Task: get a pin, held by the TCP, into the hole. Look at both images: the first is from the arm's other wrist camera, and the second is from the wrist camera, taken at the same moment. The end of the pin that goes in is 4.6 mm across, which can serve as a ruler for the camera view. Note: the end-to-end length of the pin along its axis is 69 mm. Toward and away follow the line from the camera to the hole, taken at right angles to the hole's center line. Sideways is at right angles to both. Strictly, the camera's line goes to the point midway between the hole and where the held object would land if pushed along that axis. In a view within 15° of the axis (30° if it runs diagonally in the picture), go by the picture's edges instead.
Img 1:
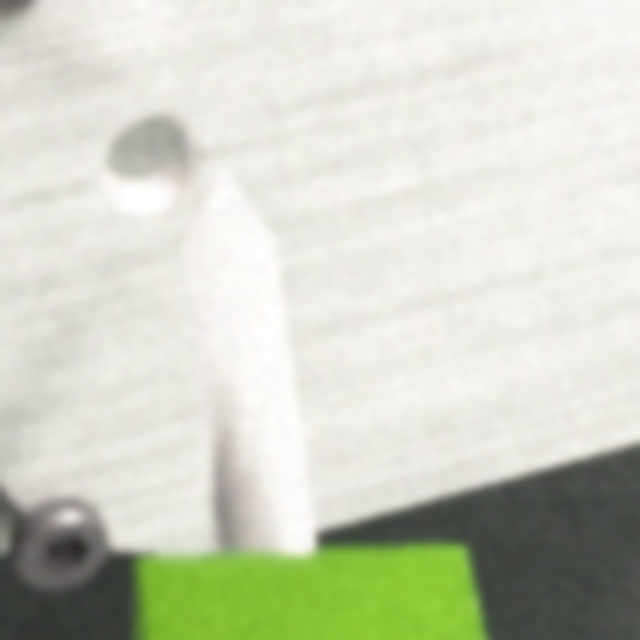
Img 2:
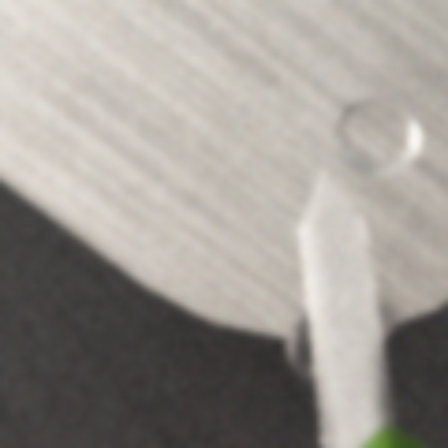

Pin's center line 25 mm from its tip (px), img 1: (254, 468)
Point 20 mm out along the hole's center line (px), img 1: (274, 373)
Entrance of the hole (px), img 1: (153, 162)
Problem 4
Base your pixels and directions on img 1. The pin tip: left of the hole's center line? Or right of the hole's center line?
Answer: Right
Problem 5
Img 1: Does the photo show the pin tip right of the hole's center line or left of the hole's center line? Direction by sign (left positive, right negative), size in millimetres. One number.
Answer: -3
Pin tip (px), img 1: (219, 177)
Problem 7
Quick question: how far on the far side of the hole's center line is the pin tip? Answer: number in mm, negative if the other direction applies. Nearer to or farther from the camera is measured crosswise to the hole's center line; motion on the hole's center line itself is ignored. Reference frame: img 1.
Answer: -1
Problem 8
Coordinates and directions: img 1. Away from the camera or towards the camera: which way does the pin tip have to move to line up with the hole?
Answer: Away
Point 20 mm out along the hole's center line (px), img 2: (345, 253)
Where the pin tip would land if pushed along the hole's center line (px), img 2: (335, 143)
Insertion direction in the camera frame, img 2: [0.15, -0.36, 0.92]
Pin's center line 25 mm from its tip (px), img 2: (354, 395)
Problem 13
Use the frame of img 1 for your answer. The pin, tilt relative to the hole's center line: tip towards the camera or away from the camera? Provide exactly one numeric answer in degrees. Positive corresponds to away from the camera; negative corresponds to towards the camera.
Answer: 7.5
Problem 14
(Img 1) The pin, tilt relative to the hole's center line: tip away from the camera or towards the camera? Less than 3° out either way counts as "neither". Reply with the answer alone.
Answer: Away
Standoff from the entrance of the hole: 6 mm
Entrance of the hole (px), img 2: (376, 137)
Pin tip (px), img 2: (326, 174)
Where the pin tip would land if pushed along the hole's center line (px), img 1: (185, 120)
